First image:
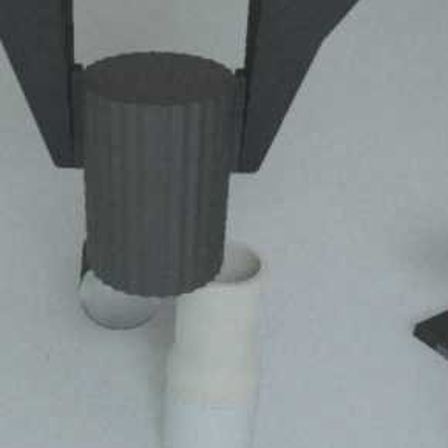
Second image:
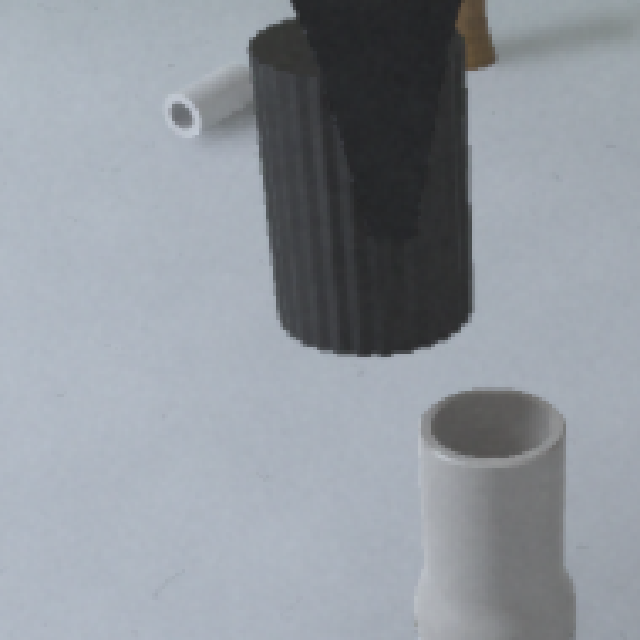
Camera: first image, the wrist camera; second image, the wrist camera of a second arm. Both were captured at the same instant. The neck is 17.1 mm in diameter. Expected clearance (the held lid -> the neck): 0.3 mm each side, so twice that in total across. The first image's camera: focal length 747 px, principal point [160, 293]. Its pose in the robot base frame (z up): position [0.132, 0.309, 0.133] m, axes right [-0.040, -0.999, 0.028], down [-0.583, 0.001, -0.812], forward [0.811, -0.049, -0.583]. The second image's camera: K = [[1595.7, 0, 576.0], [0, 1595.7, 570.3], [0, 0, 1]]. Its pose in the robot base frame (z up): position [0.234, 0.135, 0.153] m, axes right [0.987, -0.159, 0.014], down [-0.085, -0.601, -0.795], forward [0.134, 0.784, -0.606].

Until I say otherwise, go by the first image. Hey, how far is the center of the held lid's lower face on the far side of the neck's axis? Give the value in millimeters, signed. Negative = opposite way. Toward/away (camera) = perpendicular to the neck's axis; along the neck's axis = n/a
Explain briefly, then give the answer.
The first image: leading end at [155, 258], neck at [223, 262]
The second image: leading end at [376, 309], neck at [491, 425]
Let g be the gap along the axis, d the offset away from the first image's camera, and s the offset to the right in the first image
s ≈ -12.2 mm
In the first image it looks -0.4 mm out along the axis: 0.84 g + 0.54 d + 0.03 s = -0.4
In the second image it looks -13.2 mm across the axis (right is positive): 1.0 d = -13.2
Solving: g = 8.4 mm, d = -13.2 mm
So: -13.2
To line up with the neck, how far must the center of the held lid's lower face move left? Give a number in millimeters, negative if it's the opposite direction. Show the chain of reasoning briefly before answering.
Leading end at [155, 258], neck at [223, 262]
Gap along the axis ≈ 8.5 mm
Pushed straight on, it lands at [154, 298]
Its miss has a component of 66.8 px left
Scale that way ≈ 5.48 px/mm
Offset = 66.8 / 5.48 = 12.2 mm
So: -12.2
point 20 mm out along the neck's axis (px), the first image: [232, 165]
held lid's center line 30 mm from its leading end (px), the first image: [157, 85]
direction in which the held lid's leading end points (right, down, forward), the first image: [-0.01, 0.81, 0.58]
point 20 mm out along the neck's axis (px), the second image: [488, 266]
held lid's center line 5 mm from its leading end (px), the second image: [373, 270]
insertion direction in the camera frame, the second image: [-0.01, 0.80, 0.61]
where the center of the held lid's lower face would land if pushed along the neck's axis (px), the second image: [380, 372]
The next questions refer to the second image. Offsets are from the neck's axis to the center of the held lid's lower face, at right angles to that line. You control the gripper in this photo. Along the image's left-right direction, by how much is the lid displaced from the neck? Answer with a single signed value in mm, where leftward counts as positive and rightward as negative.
+12.7 mm
